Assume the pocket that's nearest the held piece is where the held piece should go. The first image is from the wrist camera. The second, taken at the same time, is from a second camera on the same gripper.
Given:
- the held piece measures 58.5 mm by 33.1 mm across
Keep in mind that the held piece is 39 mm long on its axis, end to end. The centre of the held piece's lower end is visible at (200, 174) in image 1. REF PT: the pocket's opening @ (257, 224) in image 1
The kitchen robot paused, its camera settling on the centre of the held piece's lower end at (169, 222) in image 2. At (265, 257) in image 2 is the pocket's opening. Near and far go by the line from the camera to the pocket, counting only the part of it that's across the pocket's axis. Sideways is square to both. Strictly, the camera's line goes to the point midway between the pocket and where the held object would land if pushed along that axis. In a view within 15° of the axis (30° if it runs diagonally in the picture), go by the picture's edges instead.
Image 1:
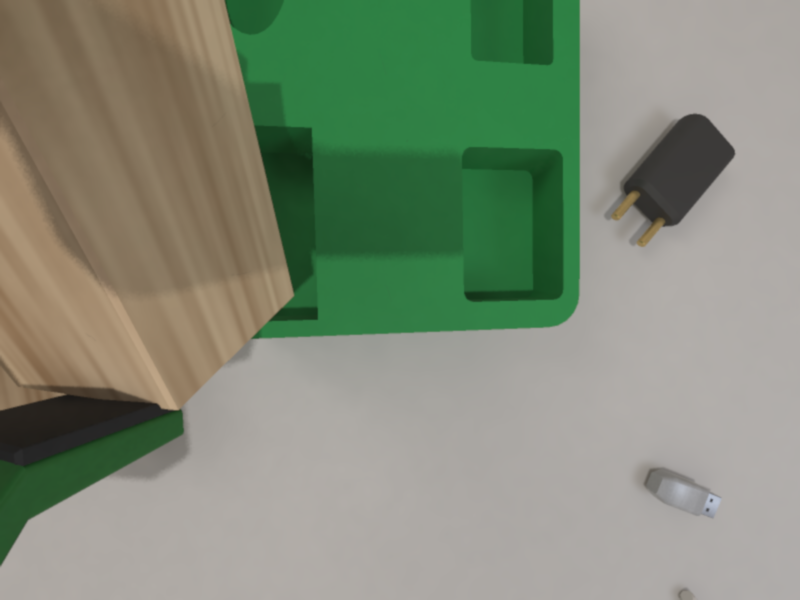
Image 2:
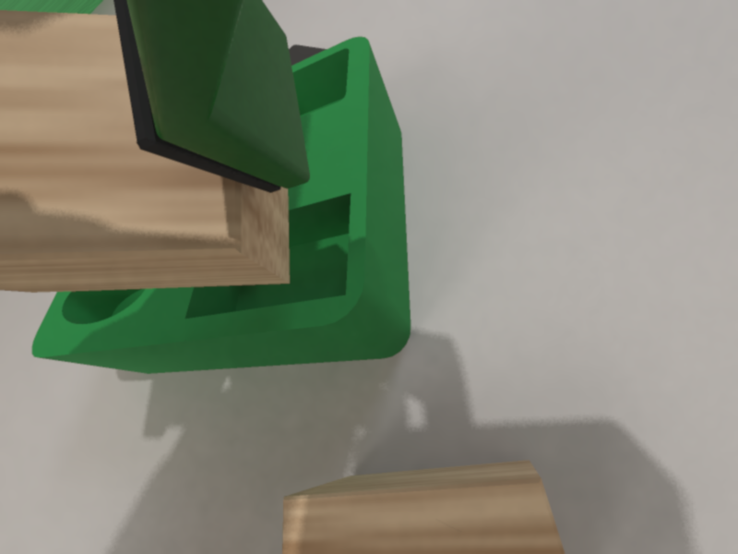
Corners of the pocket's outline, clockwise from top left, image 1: (192, 123), (311, 127), (318, 319), (201, 323)
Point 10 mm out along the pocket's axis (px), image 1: (246, 217)
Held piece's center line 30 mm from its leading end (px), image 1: (51, 207)
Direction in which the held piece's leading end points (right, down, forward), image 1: [0.21, -0.49, 0.85]
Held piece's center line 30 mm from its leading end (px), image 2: (60, 163)
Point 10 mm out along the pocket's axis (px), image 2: (243, 242)
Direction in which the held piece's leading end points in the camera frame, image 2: [-0.09, 0.11, 0.99]
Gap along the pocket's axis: 28.5 mm
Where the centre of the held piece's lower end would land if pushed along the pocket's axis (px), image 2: (249, 270)
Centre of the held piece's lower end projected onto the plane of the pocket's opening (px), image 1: (244, 206)
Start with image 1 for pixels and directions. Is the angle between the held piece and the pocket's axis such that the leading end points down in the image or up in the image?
Up
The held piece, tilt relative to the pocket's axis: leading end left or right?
Right
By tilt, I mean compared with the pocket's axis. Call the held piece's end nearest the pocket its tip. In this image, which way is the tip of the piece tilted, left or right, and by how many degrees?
Right, 18.2 degrees
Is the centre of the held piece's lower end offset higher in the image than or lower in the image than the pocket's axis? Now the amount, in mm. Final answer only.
Higher, 5.5 mm
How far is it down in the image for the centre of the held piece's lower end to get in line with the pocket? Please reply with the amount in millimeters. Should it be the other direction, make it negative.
+5.5
